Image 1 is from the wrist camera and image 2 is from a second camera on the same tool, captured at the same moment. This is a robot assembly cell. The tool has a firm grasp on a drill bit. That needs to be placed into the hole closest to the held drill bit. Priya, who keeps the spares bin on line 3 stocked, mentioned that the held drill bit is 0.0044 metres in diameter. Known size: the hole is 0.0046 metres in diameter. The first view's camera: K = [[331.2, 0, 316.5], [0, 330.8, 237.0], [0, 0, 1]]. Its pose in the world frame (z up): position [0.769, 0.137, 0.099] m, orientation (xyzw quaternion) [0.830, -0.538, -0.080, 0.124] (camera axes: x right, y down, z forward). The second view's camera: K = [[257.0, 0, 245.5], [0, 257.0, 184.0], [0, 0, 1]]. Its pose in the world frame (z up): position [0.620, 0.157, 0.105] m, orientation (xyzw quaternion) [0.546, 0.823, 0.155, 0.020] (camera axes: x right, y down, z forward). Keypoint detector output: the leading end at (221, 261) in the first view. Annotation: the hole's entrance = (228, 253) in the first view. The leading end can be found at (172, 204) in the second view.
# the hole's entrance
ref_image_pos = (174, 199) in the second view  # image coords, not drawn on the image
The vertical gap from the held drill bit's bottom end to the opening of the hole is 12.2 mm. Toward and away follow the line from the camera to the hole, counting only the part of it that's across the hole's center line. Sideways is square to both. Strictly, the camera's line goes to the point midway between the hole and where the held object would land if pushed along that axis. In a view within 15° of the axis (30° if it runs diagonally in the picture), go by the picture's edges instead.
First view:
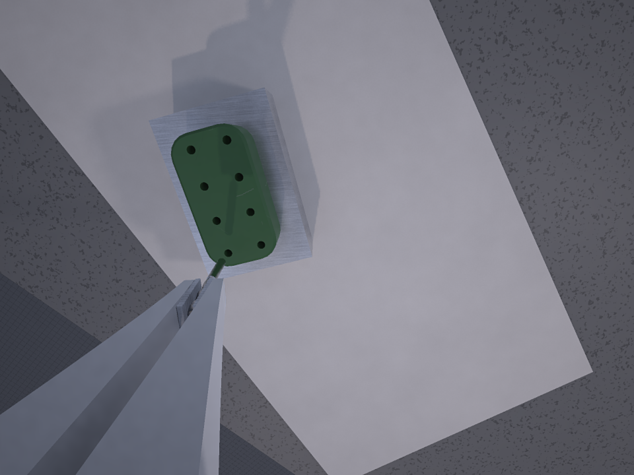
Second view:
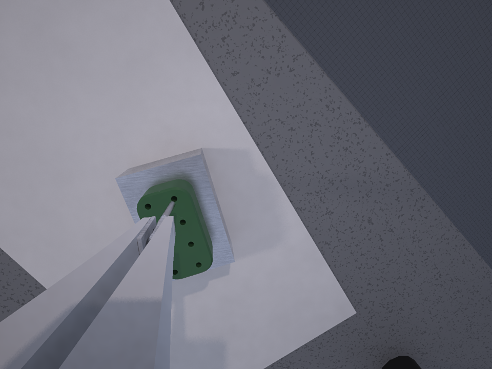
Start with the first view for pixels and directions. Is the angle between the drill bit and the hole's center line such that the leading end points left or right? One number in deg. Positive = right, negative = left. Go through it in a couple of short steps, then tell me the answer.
Leading end at (221, 261)
20 mm back along its center line: (213, 276)
If it were straight, that would be at (210, 276)
The difference has a component of 2.8 px right
At about 2.08 px/mm, that's 2.8 / 2.08 = 1.3 mm
Its tail end leans asin(1.3 / 20) = 4° that way, so its leading end points left
Answer: -4
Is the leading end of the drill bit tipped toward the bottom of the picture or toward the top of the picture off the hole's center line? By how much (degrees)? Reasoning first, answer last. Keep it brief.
Leading end at (221, 261)
20 mm back along its center line: (213, 276)
If it were straight, that would be at (210, 276)
The difference has a component of 0.2 px toward the top of the picture
At about 1.92 px/mm, that's 0.2 / 1.92 = 0.1 mm
Its tail end leans asin(0.1 / 20) = 0° that way
Answer: 0°
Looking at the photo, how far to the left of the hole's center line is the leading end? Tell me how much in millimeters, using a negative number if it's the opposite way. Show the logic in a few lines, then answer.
Leading end at (221, 261), hole at (228, 253)
Gap along the axis ≈ 12.2 mm
Pushed straight in, it lands at (227, 254)
Its miss has a component of 0.7 px left
Scale that way ≈ 1.74 px/mm
Offset = 0.7 / 1.74 = 0.4 mm
Answer: 0.4
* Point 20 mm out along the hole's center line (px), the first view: (218, 266)
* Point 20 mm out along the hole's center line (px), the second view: (170, 208)
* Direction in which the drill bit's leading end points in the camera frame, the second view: [-0.07, -0.29, 0.96]
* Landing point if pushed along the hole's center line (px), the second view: (174, 198)
